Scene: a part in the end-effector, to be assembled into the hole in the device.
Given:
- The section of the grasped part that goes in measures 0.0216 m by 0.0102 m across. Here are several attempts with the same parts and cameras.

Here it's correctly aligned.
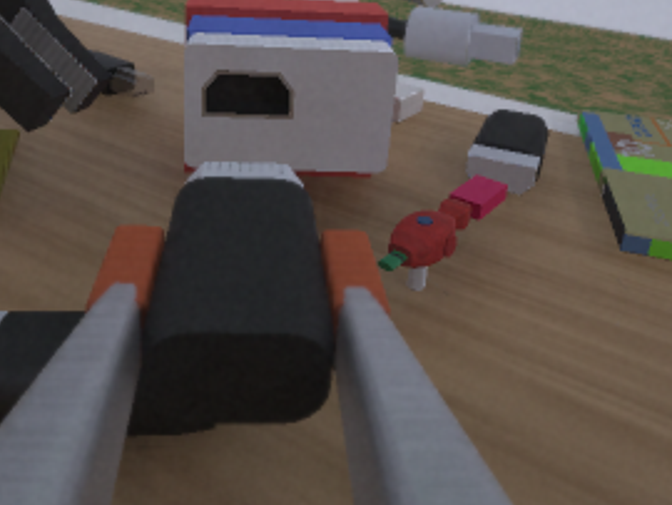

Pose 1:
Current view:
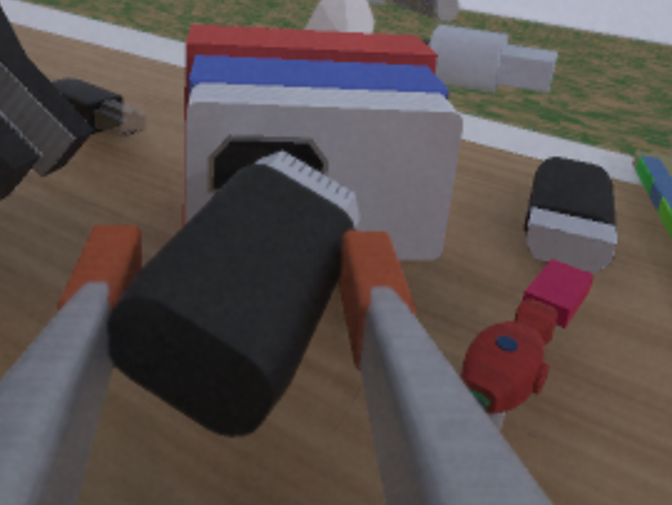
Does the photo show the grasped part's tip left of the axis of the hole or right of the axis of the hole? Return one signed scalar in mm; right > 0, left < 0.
6.7

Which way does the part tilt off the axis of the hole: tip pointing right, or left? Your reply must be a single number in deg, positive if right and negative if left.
21

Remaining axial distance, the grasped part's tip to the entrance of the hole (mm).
13.2 mm

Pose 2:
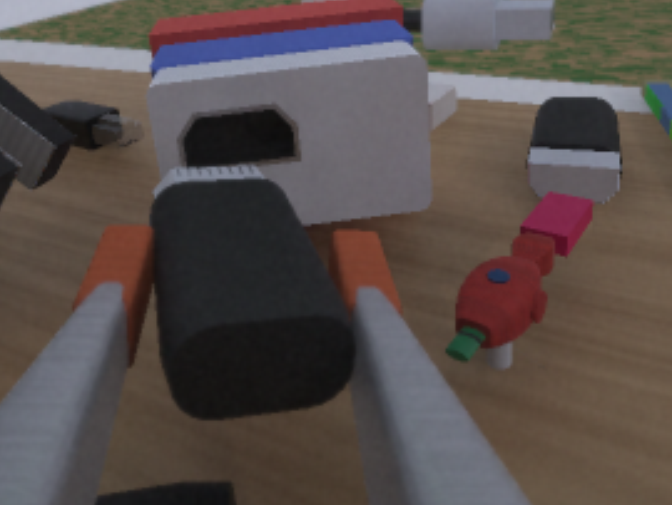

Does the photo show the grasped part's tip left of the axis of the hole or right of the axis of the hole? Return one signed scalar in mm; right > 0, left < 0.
-4.3

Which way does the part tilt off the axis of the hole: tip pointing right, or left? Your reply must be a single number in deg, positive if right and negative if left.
-9

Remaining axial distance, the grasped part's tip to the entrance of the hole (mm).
13.0 mm

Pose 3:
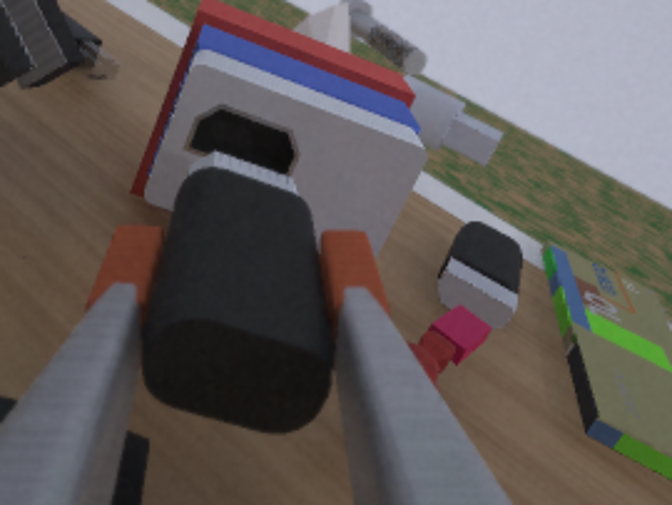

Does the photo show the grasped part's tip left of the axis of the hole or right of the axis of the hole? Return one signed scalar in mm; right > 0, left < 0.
0.0

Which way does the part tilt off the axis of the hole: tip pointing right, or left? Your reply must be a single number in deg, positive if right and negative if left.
0

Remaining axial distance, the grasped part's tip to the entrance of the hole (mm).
22.0 mm

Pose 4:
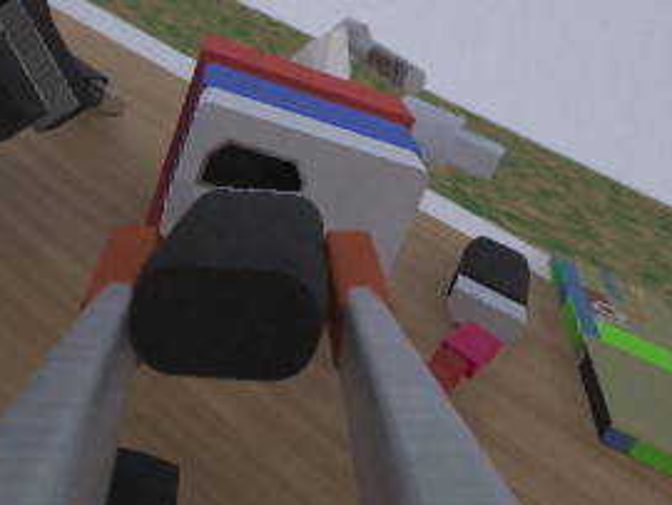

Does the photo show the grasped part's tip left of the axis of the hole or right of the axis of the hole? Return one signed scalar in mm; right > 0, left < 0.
0.7

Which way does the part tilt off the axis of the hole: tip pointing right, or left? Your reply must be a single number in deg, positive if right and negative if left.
5

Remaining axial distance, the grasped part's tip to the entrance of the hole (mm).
25.9 mm

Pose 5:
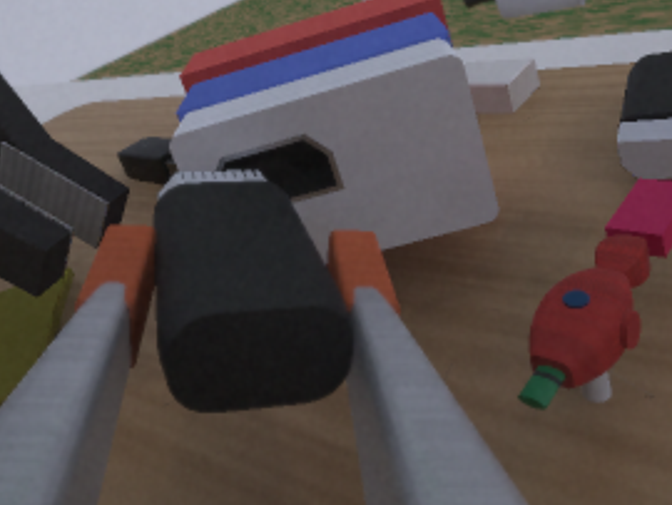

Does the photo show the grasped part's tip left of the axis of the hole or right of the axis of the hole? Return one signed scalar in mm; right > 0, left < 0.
-9.3

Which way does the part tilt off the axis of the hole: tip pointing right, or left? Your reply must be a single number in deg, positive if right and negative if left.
-13

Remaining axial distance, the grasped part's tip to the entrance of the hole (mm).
3.3 mm

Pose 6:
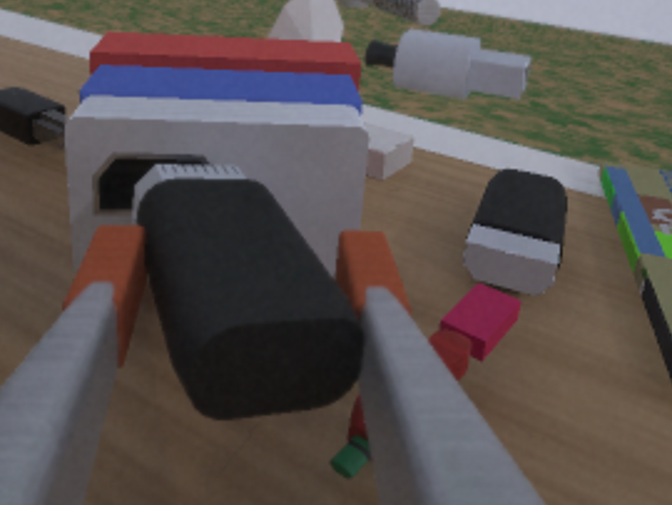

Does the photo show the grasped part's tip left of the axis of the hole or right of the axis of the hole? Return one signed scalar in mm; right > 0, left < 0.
6.6

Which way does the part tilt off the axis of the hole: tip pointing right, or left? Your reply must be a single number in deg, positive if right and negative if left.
-16

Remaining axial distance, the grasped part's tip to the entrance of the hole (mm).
3.2 mm

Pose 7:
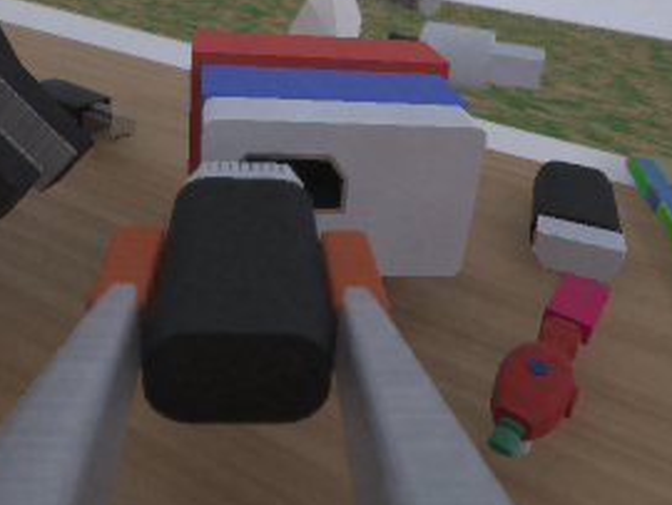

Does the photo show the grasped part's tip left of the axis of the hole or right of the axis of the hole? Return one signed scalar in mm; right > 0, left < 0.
-8.0

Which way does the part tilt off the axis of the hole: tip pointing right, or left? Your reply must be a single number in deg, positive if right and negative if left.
3

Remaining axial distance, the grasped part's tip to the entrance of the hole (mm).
4.8 mm
